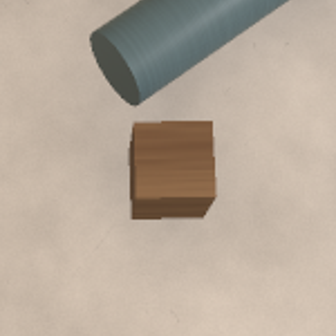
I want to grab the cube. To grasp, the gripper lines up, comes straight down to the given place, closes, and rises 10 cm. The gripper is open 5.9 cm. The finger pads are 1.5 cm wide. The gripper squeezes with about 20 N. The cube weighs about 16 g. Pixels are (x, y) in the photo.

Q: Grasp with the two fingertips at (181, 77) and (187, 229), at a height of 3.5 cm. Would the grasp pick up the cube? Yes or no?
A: No
